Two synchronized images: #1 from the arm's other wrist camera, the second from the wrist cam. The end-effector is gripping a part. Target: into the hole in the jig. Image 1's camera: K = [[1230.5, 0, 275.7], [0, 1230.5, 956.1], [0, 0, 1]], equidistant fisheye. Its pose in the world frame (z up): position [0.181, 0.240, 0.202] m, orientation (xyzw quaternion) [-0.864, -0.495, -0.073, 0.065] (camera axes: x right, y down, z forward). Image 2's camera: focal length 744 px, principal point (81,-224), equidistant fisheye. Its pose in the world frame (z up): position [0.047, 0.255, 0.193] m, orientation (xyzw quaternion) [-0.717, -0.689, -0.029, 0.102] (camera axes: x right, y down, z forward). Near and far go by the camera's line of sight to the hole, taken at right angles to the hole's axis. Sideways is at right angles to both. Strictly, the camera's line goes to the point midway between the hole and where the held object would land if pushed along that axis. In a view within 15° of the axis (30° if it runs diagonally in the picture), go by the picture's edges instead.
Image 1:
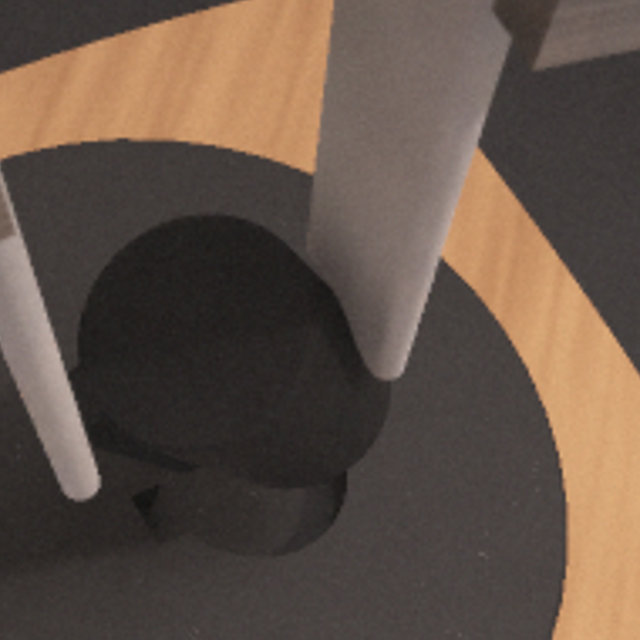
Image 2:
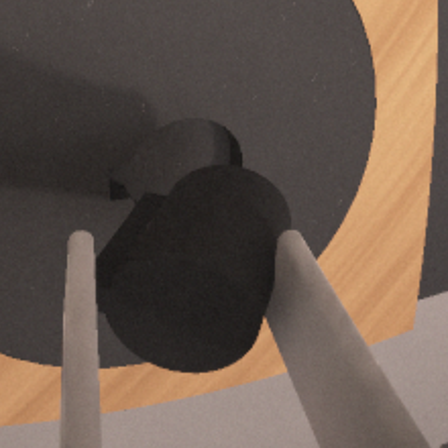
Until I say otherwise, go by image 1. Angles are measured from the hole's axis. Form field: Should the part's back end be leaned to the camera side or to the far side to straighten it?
The back end should be leaned 27.3° to the far side.
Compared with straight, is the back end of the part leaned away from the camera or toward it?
Toward the camera
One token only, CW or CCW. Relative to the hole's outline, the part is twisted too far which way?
CW
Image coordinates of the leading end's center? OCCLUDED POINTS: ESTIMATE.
(291,391)
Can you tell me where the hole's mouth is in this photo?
(254,470)
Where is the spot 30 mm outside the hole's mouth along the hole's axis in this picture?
(294,377)
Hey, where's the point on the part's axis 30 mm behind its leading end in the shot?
(214,343)
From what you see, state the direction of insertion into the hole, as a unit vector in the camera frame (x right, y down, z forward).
[-0.19, 0.04, 0.98]
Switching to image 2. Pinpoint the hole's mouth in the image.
(186,172)
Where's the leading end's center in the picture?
(227,219)
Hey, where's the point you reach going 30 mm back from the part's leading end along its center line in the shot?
(190,296)
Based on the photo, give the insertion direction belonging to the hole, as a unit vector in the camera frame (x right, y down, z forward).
[-0.18, 0.11, 0.98]
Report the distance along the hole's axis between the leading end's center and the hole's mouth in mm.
26.1 mm
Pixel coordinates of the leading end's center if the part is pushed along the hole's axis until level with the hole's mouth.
(188,173)
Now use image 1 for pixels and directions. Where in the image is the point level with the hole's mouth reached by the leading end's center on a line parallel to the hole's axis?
(257,470)
